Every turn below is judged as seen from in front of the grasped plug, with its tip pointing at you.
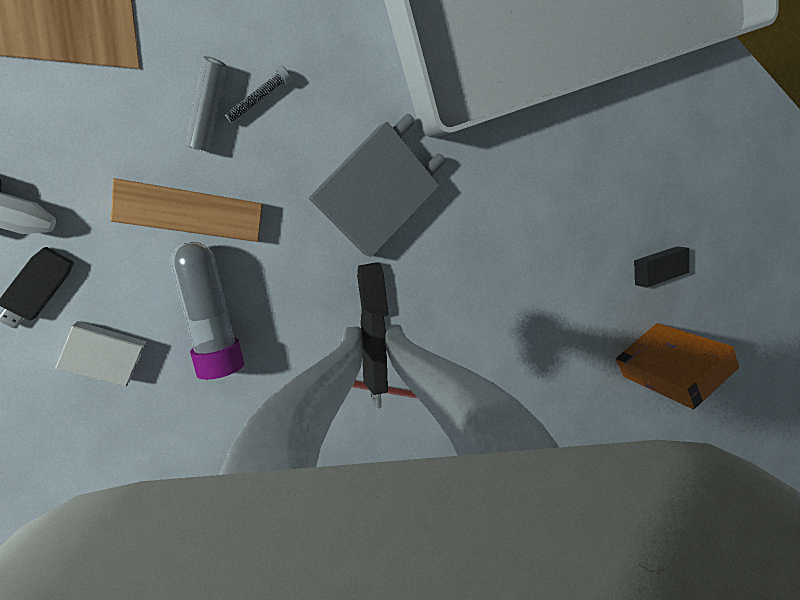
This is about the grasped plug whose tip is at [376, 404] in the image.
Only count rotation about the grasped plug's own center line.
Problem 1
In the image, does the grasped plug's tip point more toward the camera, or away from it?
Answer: away
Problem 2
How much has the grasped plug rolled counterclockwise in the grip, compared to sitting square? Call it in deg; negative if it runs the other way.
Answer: -14
